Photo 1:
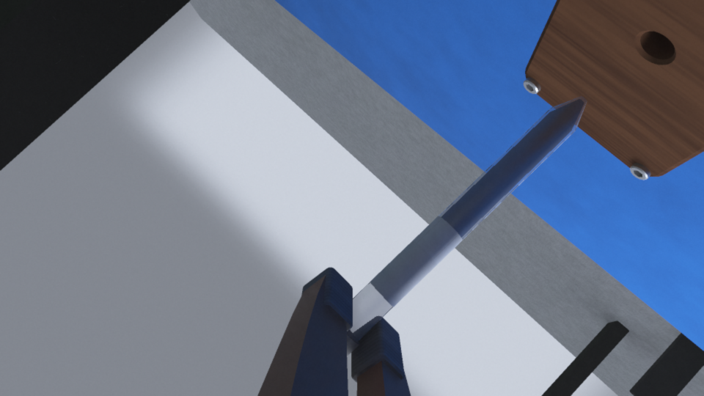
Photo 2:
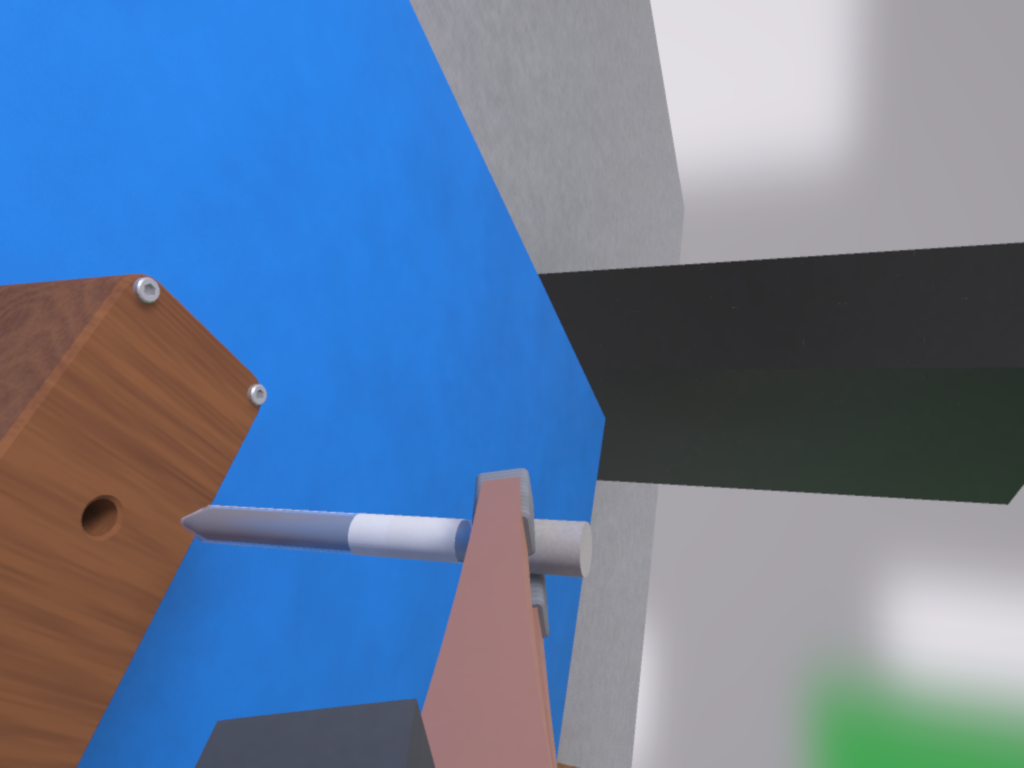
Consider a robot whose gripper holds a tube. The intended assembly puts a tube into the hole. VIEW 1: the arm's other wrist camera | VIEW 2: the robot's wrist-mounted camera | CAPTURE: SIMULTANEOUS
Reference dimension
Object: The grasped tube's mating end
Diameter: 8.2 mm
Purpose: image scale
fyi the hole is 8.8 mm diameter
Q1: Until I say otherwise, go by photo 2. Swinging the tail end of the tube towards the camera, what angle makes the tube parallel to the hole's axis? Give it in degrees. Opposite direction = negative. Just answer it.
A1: 2.5
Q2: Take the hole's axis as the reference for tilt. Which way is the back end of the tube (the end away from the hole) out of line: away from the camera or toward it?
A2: Away from the camera
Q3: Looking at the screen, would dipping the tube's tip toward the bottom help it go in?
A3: No
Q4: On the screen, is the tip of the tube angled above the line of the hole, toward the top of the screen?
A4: No
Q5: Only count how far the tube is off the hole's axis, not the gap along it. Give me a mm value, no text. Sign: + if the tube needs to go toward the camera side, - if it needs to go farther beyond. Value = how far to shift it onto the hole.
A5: 4.4
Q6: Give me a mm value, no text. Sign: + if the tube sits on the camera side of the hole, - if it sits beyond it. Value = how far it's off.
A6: -4.4
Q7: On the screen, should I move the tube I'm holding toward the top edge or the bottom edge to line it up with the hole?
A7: bottom
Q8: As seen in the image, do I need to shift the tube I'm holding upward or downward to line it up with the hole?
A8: downward
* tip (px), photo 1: [583, 99]
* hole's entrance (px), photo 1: [654, 48]
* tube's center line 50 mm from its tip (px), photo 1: [439, 238]
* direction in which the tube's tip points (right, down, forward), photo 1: [0.72, -0.69, 0.05]
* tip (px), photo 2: [183, 522]
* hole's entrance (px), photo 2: [102, 517]
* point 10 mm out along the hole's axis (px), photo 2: [133, 521]
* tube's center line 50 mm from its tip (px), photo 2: [375, 535]
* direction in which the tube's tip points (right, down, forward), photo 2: [-0.94, 0.02, 0.33]
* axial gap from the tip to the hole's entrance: 20.5 mm
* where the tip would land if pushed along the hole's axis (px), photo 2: [120, 515]
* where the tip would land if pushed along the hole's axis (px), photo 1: [637, 44]
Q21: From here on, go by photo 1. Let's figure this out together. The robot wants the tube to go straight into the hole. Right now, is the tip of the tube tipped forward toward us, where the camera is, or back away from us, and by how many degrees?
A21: Forward toward us, 2.7 degrees.
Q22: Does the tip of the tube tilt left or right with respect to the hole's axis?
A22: right
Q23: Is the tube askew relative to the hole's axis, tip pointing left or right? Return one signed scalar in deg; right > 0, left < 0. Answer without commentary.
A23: 1.7
